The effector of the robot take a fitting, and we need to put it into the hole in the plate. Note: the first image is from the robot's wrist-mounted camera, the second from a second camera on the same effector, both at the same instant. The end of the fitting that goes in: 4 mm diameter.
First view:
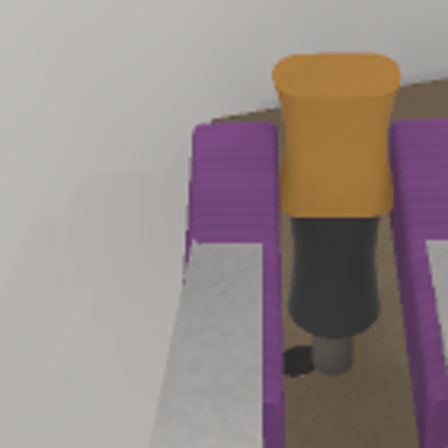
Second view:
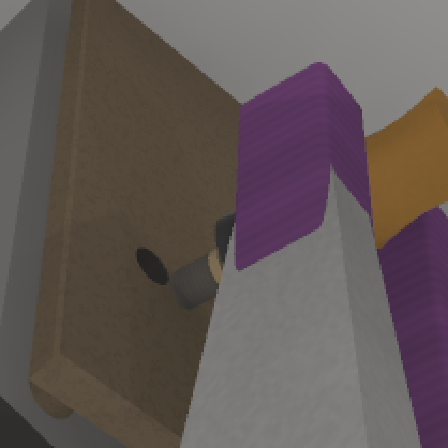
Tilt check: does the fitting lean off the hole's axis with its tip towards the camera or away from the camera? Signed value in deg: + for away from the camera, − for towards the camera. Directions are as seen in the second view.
1.2
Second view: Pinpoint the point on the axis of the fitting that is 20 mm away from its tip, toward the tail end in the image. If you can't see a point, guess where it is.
(348, 200)
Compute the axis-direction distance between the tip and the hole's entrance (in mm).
0.6
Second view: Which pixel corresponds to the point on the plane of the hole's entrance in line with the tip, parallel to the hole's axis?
(177, 294)
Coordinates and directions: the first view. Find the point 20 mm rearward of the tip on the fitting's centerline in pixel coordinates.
(335, 195)
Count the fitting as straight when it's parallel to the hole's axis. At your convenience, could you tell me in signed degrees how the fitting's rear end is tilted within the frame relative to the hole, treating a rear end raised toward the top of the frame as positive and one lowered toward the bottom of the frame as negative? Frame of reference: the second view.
-12.6°
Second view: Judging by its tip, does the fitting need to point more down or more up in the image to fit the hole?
down
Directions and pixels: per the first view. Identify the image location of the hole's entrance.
(298, 360)
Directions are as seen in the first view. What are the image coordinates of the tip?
(333, 360)
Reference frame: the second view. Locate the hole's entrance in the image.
(152, 266)
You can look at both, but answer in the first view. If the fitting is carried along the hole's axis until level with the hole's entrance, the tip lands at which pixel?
(334, 365)
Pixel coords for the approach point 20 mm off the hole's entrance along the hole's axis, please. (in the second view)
(293, 136)
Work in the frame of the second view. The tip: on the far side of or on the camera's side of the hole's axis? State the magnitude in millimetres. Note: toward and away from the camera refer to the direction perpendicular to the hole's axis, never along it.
0.4 mm to the far side
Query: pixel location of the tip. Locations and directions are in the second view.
(181, 290)
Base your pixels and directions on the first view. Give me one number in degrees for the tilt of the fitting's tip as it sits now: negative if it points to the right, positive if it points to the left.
+9.5°
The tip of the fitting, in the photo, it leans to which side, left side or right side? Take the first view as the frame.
left
